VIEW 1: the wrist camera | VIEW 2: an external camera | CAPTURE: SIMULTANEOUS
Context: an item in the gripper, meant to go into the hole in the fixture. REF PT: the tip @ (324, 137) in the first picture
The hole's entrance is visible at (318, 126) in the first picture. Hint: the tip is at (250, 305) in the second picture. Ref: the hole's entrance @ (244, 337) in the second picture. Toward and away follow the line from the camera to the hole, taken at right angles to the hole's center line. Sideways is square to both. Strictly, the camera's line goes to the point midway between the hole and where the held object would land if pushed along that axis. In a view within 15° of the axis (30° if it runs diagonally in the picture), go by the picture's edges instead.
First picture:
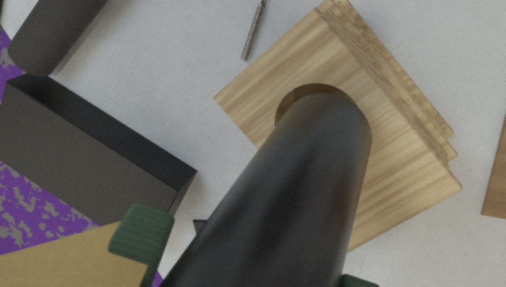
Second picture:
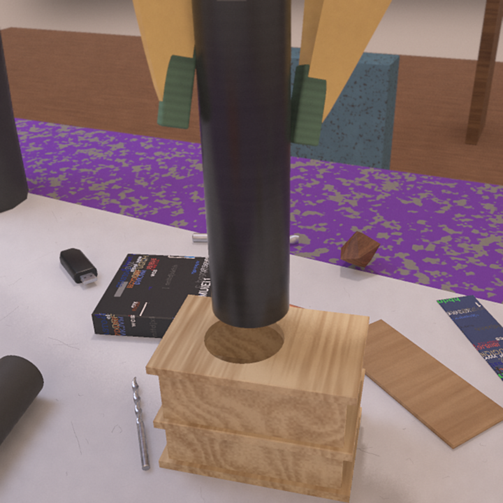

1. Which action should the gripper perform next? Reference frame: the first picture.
Shift the item 3.4 mm left and 2.9 mm farther from the camera. Then guide it straight in.
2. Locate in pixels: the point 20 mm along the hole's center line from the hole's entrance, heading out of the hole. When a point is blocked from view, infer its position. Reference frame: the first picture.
(305, 150)
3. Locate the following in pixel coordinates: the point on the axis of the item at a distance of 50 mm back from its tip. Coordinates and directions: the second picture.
(246, 178)
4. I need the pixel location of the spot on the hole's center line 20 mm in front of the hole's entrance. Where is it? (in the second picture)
(242, 292)
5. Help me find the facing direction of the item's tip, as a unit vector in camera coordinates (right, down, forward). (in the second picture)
[0.03, 0.87, 0.50]
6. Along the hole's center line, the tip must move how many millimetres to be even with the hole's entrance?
12.1 mm
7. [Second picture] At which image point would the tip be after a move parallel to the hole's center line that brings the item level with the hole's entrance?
(251, 331)
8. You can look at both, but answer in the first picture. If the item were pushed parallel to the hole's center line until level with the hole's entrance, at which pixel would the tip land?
(331, 123)
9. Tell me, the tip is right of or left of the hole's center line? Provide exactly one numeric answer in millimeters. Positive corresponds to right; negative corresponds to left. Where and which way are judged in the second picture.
2.8
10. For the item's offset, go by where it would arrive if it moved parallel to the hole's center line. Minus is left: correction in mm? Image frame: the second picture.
-2.8 mm
